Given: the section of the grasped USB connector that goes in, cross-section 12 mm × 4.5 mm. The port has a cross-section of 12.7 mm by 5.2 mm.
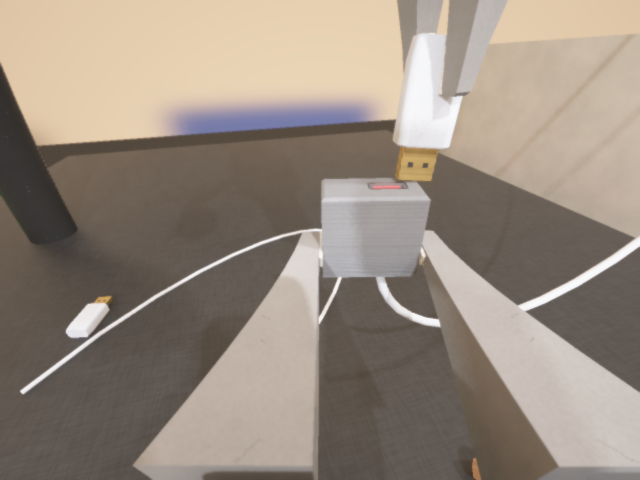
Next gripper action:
Tilt the grasped USB connector's top 3.4° to the left and 3.6° toward the viewer, pivoting on its tip. Move the grasped USB connector 8 mm to the left and 7 mm toward the viewer. Then guide it straight in.

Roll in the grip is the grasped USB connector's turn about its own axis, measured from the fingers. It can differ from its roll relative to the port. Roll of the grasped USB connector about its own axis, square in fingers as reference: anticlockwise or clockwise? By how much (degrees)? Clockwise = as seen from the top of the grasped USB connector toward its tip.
15.6° clockwise

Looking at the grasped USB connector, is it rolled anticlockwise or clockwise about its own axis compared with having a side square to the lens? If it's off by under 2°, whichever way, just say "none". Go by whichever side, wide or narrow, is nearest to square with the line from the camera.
Anticlockwise

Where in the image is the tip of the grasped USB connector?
[412, 179]

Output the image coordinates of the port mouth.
[387, 185]

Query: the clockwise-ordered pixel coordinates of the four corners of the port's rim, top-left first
[368, 183], [403, 182], [407, 188], [370, 188]

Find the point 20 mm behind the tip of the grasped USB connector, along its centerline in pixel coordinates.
[425, 120]

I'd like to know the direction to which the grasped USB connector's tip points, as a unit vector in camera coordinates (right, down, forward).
[-0.05, 0.87, 0.49]

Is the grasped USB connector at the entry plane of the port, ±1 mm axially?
Yes

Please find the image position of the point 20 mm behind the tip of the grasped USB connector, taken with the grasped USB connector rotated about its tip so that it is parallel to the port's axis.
[421, 120]

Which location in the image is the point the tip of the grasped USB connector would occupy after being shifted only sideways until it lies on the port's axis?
[387, 183]

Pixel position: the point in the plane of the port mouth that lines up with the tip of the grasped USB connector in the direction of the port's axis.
[412, 180]
